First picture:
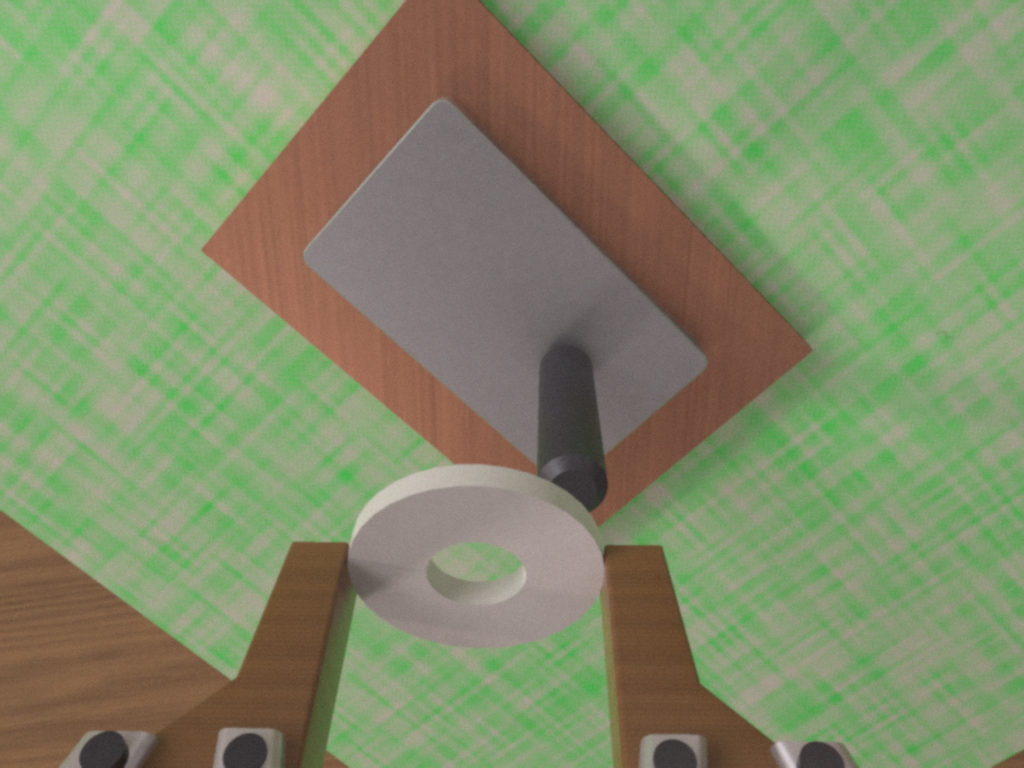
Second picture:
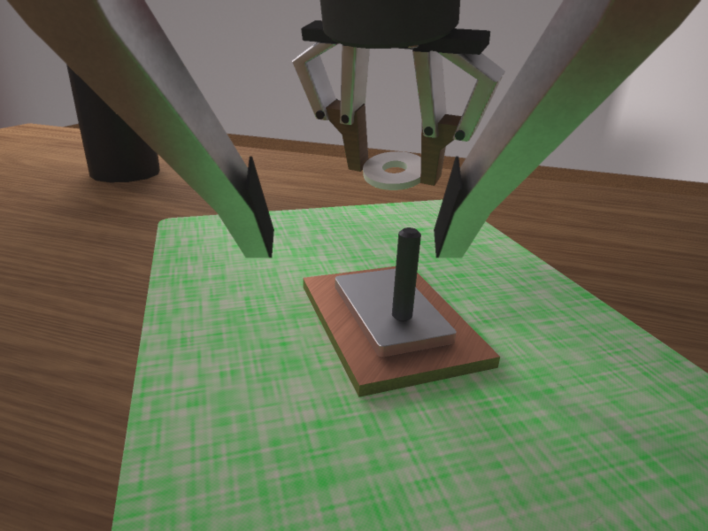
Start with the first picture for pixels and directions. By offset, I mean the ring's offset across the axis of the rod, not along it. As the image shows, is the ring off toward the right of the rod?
No
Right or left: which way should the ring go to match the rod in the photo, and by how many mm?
Right, 14.4 mm
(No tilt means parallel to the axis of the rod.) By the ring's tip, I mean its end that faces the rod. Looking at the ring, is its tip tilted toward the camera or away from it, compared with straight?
toward
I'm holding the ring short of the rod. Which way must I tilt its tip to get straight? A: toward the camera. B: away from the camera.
B
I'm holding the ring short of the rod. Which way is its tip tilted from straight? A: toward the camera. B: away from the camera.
A
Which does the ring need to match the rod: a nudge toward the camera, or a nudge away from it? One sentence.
It needs a nudge away from the camera.
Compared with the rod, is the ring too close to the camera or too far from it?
Too close
